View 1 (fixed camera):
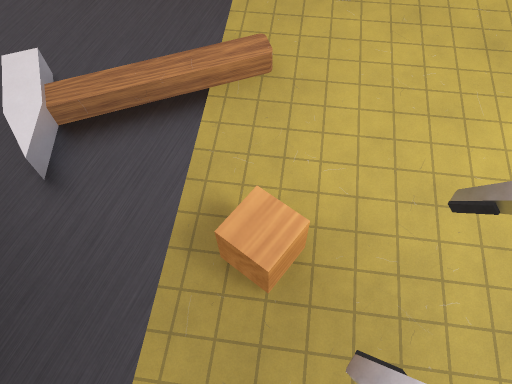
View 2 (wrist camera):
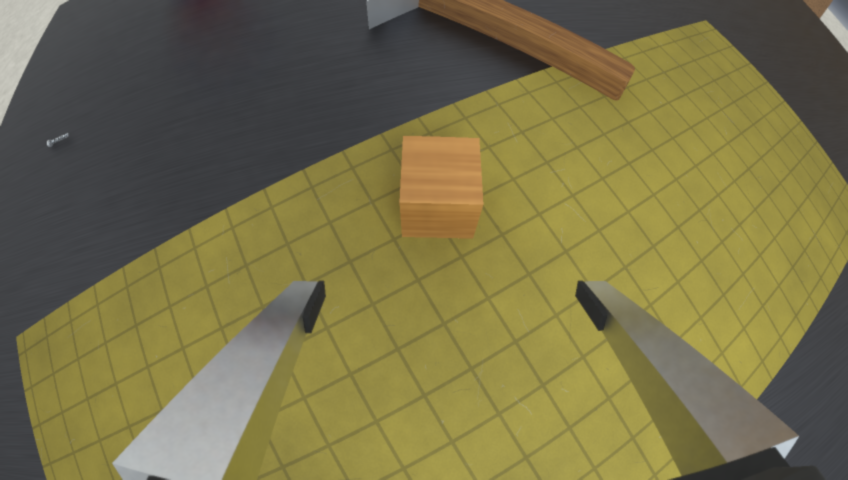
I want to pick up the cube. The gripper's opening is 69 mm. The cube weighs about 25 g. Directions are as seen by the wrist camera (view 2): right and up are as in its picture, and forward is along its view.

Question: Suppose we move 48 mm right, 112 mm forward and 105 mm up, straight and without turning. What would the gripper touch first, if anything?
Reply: Nothing

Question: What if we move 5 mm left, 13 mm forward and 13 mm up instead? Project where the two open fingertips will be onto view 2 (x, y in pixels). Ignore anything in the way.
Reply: (319, 238) and (547, 239)

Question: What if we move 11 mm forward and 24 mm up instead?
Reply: (334, 204) and (563, 206)

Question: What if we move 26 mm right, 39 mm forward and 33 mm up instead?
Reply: (422, 183) and (601, 188)

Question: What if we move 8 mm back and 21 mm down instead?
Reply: (321, 373) and (582, 369)
